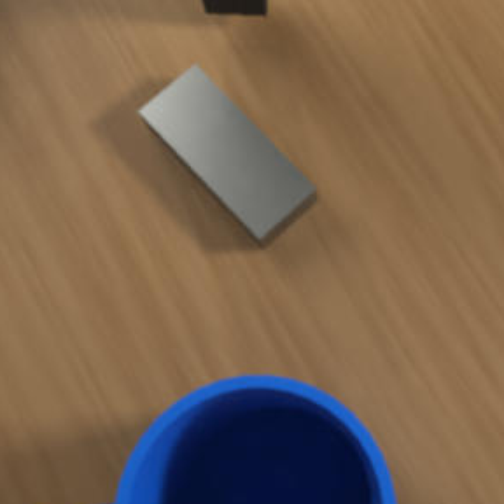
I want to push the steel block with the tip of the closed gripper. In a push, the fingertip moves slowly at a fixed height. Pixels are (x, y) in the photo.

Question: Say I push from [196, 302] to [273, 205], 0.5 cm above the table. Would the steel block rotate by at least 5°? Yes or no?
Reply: Yes
